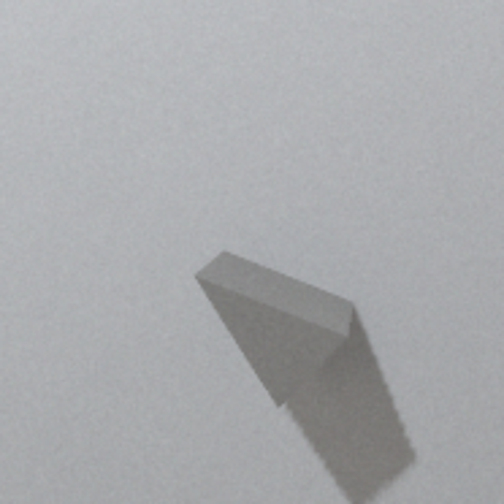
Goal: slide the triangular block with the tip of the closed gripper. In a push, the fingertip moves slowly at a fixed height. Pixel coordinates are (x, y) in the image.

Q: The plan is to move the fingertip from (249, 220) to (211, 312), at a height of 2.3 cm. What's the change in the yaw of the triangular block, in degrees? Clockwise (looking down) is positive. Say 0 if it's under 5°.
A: -50
